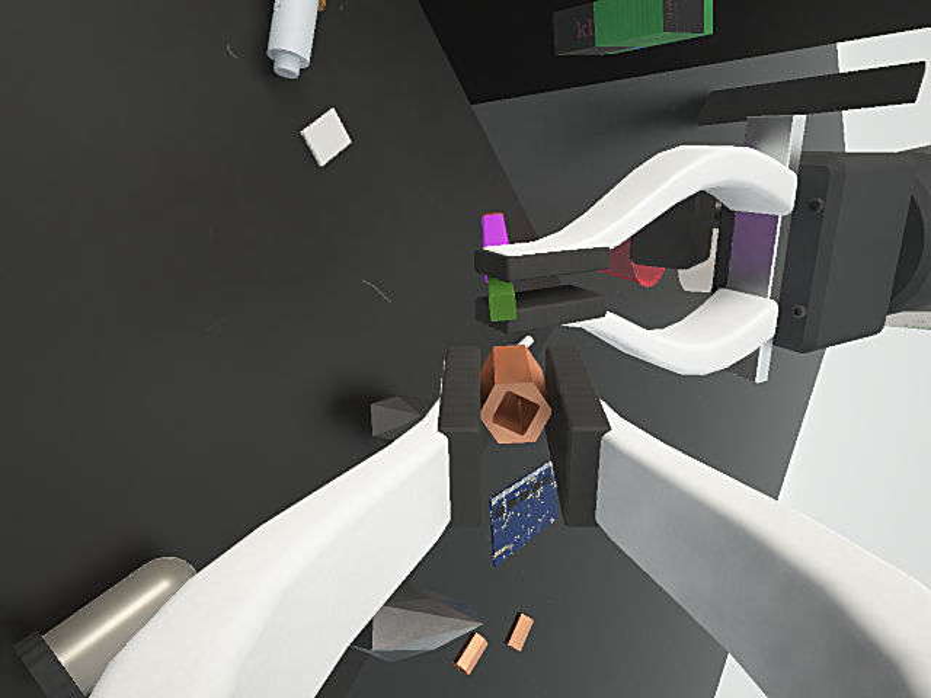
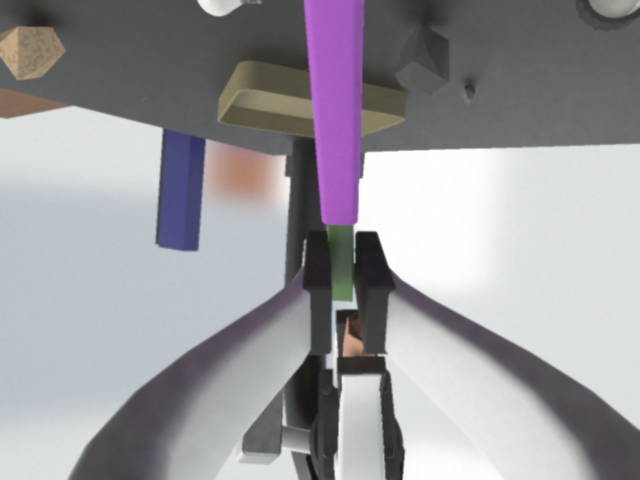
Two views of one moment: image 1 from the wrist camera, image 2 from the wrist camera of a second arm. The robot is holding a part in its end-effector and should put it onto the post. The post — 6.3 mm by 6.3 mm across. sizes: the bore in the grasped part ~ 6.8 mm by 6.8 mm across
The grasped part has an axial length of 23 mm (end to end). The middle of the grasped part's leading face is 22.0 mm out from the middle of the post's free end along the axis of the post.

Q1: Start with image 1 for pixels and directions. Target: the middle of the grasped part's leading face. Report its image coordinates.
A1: [510, 370]

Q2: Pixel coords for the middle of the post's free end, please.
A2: [502, 308]

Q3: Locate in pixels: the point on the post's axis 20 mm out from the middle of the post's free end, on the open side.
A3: [506, 337]

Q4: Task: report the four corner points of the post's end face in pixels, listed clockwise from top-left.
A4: [488, 296], [514, 294], [517, 319], [491, 321]

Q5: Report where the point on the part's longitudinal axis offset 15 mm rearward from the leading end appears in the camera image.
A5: [513, 396]

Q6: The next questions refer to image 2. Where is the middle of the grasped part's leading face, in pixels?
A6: [364, 326]

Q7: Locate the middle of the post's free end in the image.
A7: [343, 292]

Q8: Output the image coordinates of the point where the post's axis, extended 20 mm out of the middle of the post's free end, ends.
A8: [344, 321]

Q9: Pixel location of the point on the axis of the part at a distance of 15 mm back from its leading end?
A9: [360, 343]

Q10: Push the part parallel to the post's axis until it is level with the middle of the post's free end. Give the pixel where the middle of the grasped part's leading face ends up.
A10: [365, 294]

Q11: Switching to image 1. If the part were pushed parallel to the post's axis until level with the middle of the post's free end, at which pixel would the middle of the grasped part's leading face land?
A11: [506, 335]

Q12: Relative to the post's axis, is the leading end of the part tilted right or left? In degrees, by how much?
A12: 0°

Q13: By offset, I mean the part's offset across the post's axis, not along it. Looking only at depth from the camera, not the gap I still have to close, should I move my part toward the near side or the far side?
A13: Toward the near side.

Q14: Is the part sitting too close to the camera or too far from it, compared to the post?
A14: Too far

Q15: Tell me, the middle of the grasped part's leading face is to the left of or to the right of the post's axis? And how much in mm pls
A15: 0 mm

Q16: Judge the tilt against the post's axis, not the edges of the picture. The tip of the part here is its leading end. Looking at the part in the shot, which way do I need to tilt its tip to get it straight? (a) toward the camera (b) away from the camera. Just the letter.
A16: a

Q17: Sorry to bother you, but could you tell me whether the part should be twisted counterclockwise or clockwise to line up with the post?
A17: Counterclockwise

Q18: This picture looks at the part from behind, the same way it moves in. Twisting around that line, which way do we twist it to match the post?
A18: Counterclockwise.

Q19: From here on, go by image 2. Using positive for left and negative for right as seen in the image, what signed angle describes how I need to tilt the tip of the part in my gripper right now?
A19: 5°

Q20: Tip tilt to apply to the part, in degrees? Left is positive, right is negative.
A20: +5°
